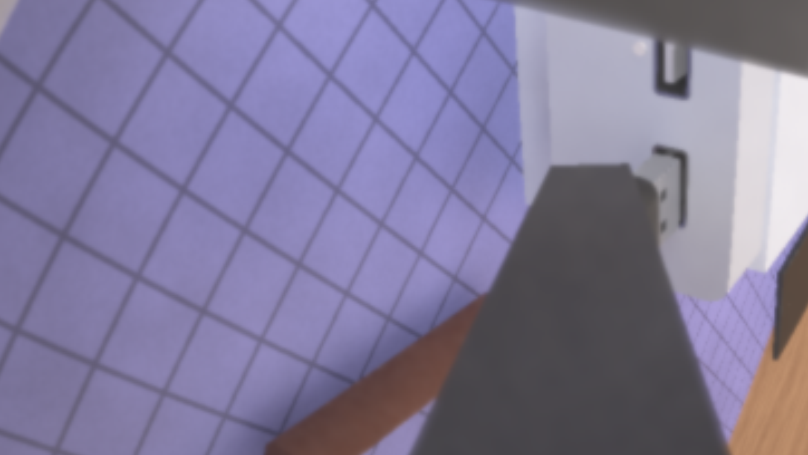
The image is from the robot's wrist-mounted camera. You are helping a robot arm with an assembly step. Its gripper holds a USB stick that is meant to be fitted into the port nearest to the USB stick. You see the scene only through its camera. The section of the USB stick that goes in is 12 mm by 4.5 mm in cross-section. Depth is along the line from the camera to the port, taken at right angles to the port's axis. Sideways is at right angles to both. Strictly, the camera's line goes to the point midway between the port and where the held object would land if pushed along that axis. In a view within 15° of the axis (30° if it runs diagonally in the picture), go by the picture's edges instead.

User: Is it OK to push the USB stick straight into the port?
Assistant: Yes. It's lined up and straight, so guide it straight in.

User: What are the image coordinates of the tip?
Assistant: (666, 190)

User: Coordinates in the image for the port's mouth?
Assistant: (669, 186)

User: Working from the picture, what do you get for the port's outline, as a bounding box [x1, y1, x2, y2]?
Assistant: [655, 147, 685, 225]

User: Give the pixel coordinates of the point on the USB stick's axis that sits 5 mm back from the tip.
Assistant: (652, 205)

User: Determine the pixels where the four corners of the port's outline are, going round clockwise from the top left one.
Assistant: (656, 147), (685, 154), (683, 225), (655, 217)

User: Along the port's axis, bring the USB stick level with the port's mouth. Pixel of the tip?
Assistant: (670, 187)
